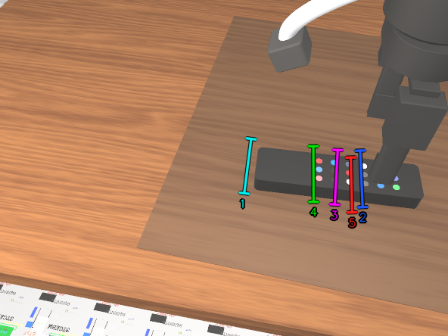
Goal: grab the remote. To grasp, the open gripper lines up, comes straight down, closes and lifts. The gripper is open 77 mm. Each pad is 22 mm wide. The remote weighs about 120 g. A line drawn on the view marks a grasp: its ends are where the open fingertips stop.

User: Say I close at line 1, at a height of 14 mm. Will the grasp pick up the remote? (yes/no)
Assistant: no
